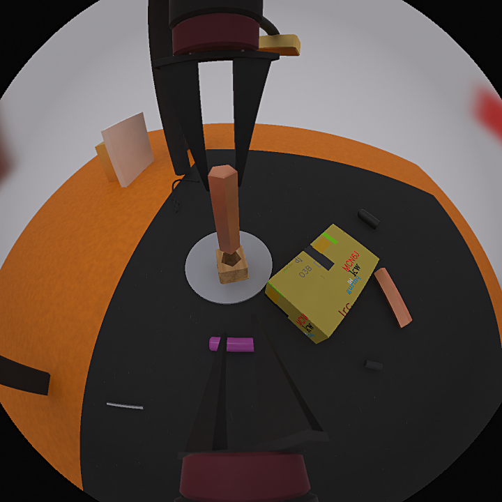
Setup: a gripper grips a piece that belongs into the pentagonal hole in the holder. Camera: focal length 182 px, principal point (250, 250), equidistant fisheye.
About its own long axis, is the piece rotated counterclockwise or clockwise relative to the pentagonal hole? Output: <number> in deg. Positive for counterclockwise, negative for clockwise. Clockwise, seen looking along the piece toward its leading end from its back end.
0
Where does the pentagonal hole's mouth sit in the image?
(230, 258)
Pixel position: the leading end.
(229, 246)
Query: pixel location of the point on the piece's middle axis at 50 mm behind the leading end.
(226, 219)
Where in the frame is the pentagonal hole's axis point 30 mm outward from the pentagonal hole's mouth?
(229, 245)
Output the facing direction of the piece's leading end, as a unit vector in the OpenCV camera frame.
[-0.02, 0.61, 0.79]
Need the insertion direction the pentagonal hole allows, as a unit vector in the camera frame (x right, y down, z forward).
[-0.02, 0.61, 0.79]
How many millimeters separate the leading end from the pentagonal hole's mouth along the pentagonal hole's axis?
Hard to tell from this far: probably 3 to 31 mm. A closer look would help.
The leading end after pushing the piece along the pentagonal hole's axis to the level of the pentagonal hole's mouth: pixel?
(230, 258)
